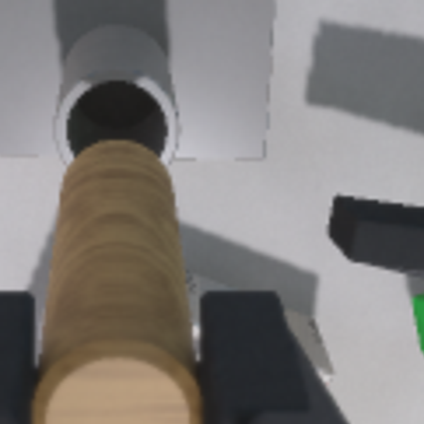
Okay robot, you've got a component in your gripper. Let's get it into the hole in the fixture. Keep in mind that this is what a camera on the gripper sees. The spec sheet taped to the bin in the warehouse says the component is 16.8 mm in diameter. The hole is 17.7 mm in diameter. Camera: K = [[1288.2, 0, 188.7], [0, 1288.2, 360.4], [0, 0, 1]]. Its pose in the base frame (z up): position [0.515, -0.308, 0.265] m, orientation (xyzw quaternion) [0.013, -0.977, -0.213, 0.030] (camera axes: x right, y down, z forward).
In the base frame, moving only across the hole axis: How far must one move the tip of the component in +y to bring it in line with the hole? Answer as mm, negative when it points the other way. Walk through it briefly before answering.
Move right ≈ 0.0 mm, along [-1.00, -0.04, 0.00]
Move down in the image ≈ 0.0 mm, along [-0.04, 1.00, 0.00]
y: 0.0 × -0.04 + 0.0 × 1.0 = 0.0 mm
So: 0.0
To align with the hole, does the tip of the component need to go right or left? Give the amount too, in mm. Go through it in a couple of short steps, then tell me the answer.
Leading end at x=117, y=192, hole at x=117, y=131
Gap along the axis ≈ 36.1 mm
Pushed straight in, it lands at x=117, y=130
Its miss has a component of 0.0 px left
Scale that way ≈ 5.74 px/mm
Offset = 0.0 / 5.74 = 0.0 mm
So: 0.0 mm
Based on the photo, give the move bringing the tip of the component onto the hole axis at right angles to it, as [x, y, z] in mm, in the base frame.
[0.0, 0.0, 0.0]
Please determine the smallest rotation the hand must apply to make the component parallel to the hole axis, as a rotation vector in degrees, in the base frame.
[0, 0, 0]
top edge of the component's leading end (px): x=116, y=146
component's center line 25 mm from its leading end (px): x=117, y=250
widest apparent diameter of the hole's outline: 102 px
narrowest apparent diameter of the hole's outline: 99 px
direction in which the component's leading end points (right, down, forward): [-0.05, -0.42, 0.91]
